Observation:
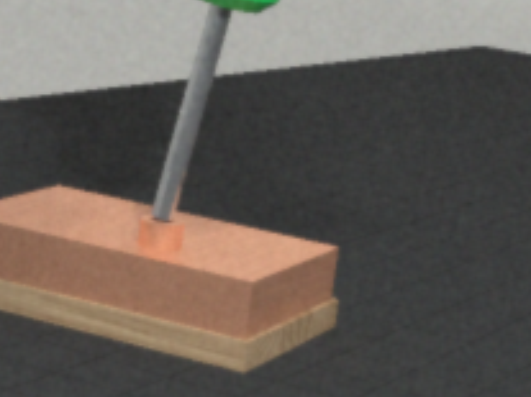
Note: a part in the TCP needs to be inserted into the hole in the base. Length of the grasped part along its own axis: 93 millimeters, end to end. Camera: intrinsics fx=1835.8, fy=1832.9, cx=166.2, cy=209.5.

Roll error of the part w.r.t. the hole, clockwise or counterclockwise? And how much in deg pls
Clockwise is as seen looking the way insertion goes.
Can't tell exactly from this view: probably between 11 deg clockwise and 42 deg counterclockwise. I'd look again from closer, or from another side.

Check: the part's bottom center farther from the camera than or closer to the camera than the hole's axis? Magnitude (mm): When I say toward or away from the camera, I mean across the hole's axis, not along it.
Can't tell exactly from this view: probably between 3.0 mm closer and 7.0 mm farther. I'd look again from closer, or from another side.

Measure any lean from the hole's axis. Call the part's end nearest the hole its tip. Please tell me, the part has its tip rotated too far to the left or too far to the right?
Too far to the left.

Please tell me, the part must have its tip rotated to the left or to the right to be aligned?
To the right.
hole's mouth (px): (162, 219)
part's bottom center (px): (161, 218)
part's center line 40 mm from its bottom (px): (215, 26)
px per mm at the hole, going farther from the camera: 1.0
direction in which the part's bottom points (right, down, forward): [-0.26, 0.93, 0.24]
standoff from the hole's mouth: 0.4 mm
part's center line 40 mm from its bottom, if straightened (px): (185, 19)
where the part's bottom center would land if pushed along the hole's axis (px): (161, 220)
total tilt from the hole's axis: 9 deg
